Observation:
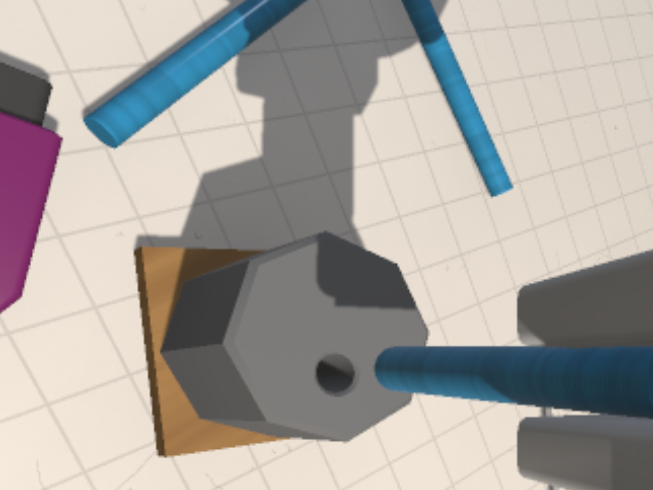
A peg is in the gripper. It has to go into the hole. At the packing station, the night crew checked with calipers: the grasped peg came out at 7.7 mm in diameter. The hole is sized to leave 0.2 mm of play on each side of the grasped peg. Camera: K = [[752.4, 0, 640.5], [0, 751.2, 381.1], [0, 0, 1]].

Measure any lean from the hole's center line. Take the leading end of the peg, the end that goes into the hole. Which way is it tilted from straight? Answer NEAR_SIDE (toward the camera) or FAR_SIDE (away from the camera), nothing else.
FAR_SIDE

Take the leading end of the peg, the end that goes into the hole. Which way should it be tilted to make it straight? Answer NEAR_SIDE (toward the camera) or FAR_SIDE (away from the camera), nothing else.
NEAR_SIDE

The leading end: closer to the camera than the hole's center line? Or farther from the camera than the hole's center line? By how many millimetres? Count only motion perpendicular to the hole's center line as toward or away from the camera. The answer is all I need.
5.2 mm closer

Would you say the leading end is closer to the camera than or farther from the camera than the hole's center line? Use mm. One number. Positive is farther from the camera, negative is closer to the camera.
-5.2
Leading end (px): [396, 368]
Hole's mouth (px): [337, 372]
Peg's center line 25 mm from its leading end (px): [464, 372]
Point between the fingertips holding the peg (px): [596, 381]
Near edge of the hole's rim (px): [318, 374]
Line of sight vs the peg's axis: 23°
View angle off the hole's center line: 26°
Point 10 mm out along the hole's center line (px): [361, 371]
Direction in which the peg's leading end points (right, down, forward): [-0.65, -0.04, 0.76]
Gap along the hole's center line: 32.4 mm
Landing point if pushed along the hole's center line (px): [312, 373]
